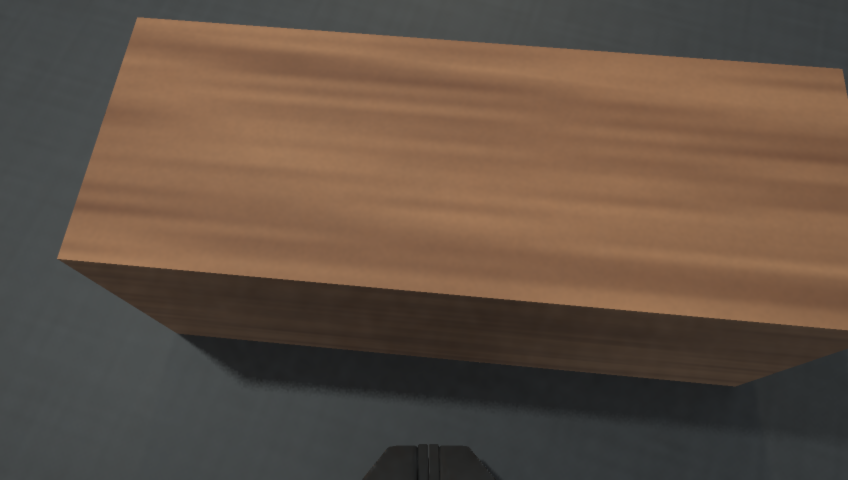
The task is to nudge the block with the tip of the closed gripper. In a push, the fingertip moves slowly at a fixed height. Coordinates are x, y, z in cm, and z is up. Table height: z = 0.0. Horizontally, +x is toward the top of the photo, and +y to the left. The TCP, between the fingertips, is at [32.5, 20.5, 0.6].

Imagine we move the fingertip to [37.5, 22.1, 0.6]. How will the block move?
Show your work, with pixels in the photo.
The push goes from [428, 455] to [345, 188].
In the photo, it goes mostly up.
The center of mass is at [464, 219]. Projected to the push's height, it's at [460, 251].
The push's line passes left of the center of mass.
Pushing up, left of the center of mass, turns it clockwise.
Answer: It slides, and turns clockwise by about 30° (seen from above).
